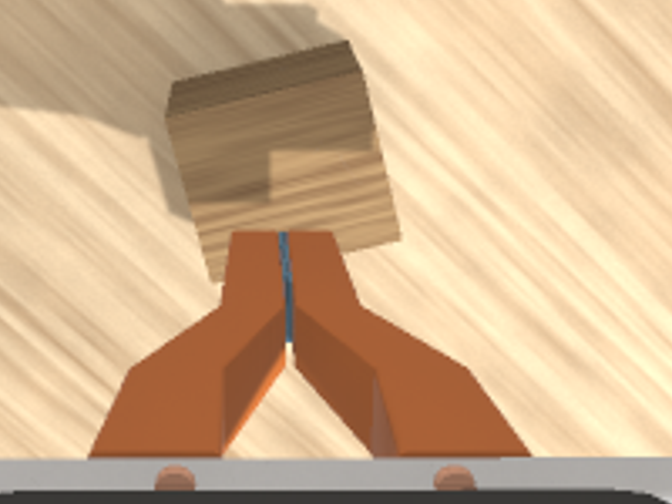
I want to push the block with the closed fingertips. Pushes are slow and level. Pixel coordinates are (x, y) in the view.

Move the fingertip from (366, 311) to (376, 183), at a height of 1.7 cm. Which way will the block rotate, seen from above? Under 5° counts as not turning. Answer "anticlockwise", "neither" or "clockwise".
anticlockwise

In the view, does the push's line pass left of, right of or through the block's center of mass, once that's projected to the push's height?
Right of it

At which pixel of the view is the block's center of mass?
(282, 157)

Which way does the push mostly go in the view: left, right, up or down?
up
